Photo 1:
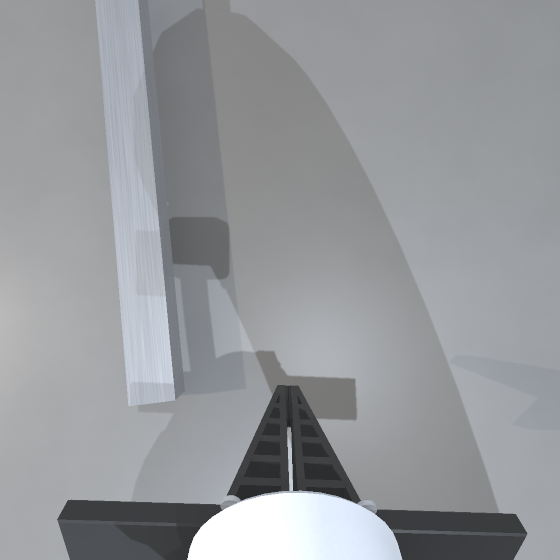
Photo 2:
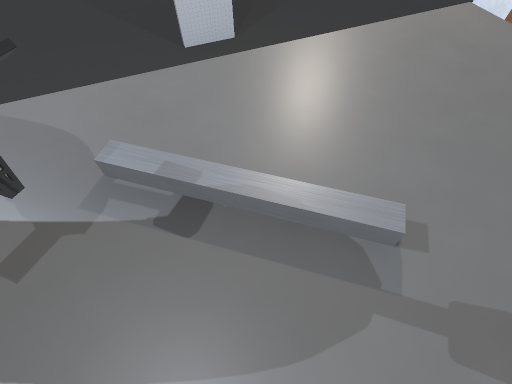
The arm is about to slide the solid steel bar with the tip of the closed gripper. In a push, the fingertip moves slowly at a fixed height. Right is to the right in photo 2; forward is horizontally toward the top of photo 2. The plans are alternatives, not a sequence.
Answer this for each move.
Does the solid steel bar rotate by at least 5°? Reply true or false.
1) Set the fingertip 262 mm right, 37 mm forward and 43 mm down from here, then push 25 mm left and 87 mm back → true
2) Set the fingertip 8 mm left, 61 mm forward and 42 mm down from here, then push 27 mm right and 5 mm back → false
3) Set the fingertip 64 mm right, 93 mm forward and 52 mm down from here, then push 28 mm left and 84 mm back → true
